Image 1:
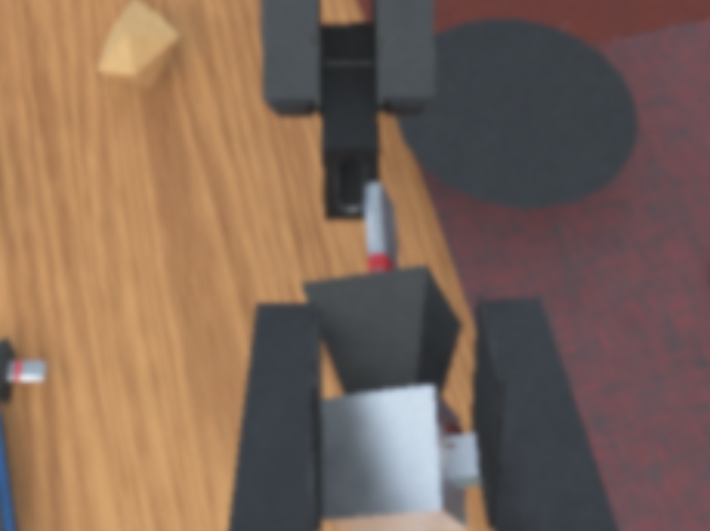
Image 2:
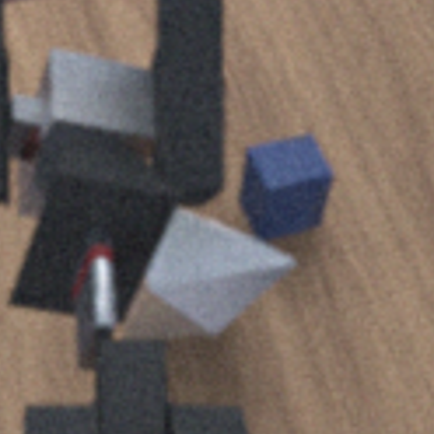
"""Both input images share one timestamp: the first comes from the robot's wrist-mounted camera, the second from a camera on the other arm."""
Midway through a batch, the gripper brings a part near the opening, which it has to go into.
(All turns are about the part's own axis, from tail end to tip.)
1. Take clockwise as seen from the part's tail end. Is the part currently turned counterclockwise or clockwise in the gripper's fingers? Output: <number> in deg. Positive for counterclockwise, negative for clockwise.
16

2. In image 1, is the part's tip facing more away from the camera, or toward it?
away

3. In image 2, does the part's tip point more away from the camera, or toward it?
toward
